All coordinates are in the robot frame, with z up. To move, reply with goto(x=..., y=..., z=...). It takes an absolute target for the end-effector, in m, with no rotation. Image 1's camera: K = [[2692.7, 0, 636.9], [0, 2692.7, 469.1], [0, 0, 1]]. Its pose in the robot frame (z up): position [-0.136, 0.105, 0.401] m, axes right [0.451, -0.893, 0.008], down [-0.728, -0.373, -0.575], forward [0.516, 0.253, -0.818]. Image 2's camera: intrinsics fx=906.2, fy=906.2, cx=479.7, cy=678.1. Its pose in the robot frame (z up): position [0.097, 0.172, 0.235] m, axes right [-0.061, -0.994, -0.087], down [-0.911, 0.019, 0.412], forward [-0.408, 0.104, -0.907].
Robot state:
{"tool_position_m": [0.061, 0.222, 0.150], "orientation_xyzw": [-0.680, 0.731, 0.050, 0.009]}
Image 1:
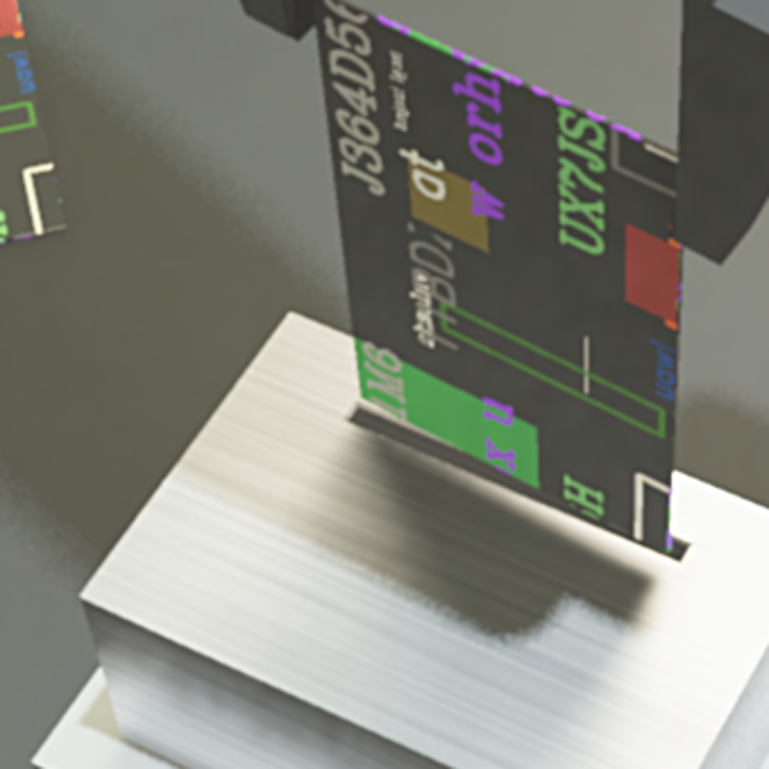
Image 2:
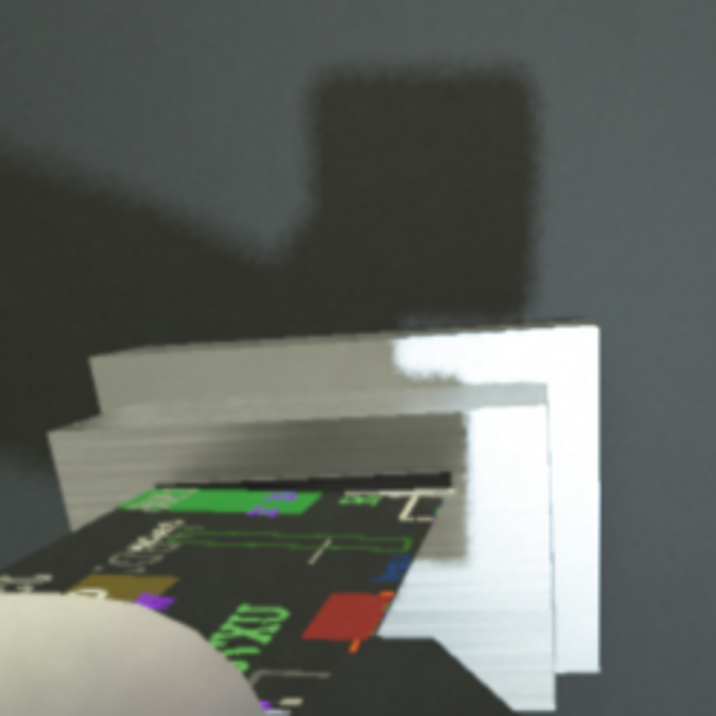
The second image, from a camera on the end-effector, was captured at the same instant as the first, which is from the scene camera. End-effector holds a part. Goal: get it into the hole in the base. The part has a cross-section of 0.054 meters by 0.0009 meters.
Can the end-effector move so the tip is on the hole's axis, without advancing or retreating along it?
goto(x=0.062, y=0.222, z=0.150)
